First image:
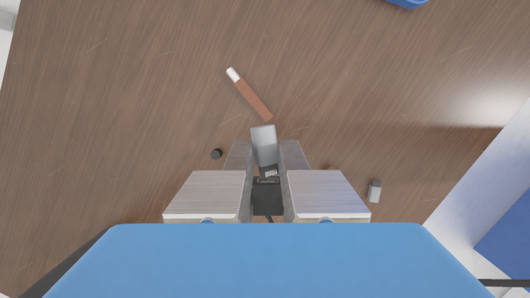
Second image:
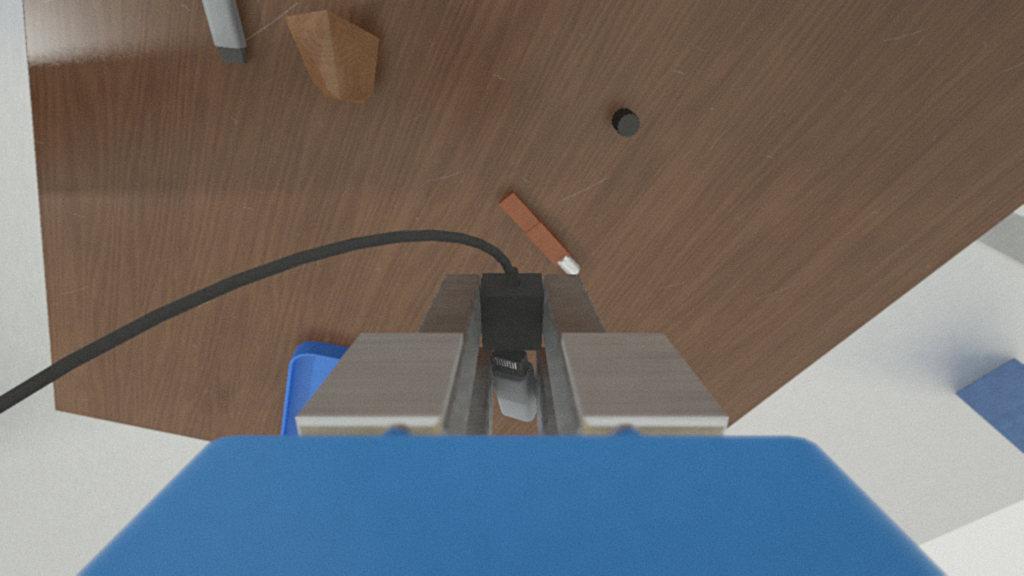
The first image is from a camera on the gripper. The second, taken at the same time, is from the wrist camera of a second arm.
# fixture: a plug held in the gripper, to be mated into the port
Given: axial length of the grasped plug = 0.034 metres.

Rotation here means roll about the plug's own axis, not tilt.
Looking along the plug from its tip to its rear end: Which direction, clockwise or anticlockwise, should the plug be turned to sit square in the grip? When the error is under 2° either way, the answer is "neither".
Anticlockwise

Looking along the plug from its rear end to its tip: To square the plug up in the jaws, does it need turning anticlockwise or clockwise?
Clockwise
